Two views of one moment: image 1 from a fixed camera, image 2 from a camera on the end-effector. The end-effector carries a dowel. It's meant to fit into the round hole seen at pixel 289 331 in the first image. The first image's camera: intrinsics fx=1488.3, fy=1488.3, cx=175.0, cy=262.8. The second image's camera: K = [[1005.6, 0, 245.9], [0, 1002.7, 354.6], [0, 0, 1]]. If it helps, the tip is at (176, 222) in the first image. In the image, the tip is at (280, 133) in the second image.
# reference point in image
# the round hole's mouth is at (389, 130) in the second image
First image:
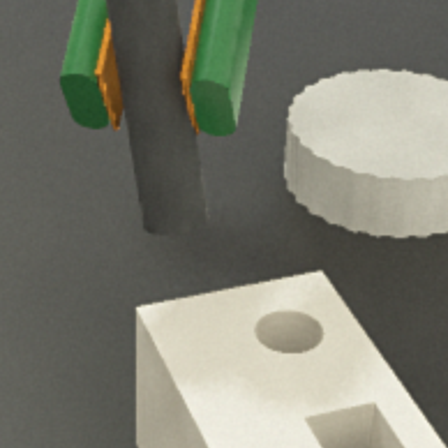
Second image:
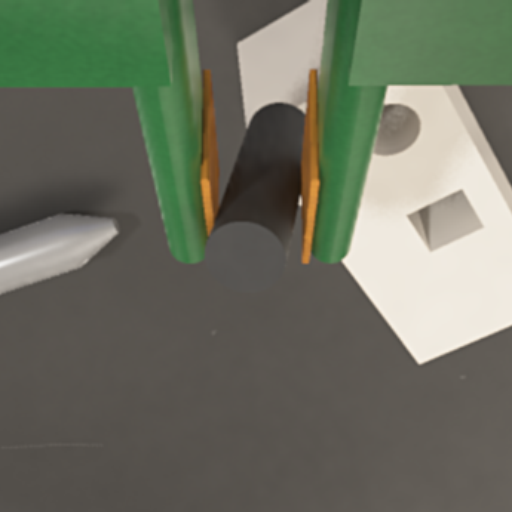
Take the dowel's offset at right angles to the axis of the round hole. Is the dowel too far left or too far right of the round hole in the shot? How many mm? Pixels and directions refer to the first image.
Left, 17.8 mm
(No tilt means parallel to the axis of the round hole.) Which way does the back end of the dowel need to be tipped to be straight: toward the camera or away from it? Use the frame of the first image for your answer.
The back end needs to be tipped toward the camera.
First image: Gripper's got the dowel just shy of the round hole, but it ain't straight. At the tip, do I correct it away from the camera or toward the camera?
Away
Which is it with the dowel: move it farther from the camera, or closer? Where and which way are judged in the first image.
Move it closer to the camera, 11.0 mm.
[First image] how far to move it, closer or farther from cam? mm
closer, 11.0 mm
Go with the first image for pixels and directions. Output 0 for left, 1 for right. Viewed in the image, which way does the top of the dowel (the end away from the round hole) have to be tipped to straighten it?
1
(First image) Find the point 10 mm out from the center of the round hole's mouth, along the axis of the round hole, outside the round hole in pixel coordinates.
(293, 277)
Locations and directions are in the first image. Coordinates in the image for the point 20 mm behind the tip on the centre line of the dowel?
(156, 96)
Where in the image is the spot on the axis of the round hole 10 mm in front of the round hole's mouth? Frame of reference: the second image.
(399, 167)
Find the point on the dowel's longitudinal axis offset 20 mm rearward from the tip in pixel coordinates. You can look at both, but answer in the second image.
(263, 194)
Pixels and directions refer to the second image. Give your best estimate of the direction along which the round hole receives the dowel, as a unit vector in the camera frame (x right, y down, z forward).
[-0.06, -0.74, 0.67]
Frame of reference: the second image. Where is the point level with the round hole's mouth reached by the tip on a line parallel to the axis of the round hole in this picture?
(274, 92)
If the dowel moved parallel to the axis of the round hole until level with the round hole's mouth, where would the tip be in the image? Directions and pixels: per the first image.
(174, 281)
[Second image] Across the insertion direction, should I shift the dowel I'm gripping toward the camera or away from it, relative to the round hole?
I should shift it away from the camera.
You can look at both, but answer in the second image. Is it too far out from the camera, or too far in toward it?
Too far in toward the camera, 12.5 mm.
